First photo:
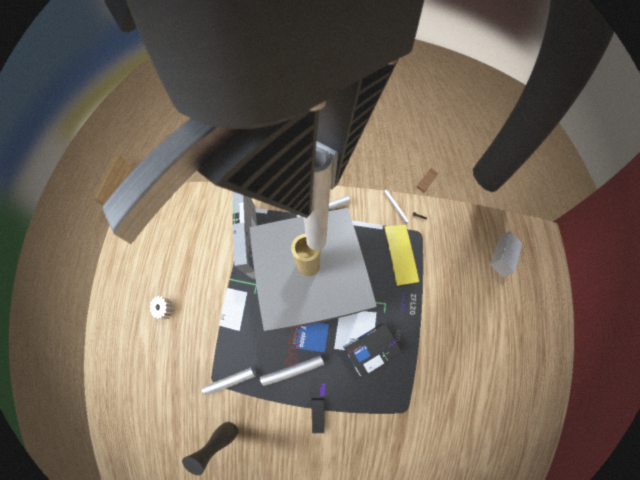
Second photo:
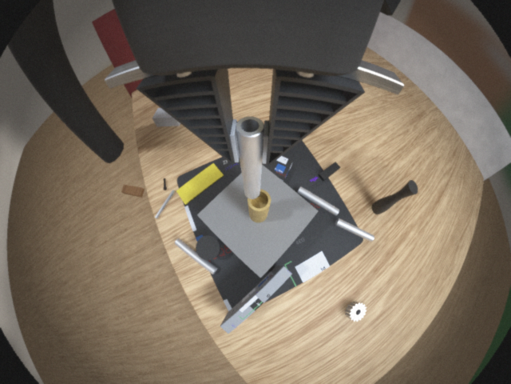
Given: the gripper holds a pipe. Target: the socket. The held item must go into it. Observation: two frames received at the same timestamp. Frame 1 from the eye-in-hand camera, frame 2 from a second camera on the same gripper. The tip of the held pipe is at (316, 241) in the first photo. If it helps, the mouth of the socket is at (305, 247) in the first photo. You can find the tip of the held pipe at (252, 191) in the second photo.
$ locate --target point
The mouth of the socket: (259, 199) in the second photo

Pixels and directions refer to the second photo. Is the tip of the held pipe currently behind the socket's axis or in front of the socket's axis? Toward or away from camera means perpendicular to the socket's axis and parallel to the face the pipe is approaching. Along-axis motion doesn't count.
behind
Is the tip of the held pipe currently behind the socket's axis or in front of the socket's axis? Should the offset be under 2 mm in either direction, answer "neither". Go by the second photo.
behind
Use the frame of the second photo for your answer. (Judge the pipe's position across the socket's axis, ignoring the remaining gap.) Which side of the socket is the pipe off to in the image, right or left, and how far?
Left, 6.6 mm
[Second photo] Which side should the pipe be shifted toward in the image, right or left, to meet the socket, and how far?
Right, 6.6 mm
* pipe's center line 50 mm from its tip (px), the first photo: (315, 205)
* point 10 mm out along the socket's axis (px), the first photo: (305, 242)
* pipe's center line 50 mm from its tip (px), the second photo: (251, 163)
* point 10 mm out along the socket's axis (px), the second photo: (259, 196)
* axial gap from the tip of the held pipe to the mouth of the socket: 0.68 cm
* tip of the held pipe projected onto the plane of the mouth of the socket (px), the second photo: (252, 194)
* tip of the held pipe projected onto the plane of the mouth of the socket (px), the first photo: (316, 244)
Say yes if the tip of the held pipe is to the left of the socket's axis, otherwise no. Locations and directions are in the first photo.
no
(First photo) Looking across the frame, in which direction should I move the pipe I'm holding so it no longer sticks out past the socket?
To the left.
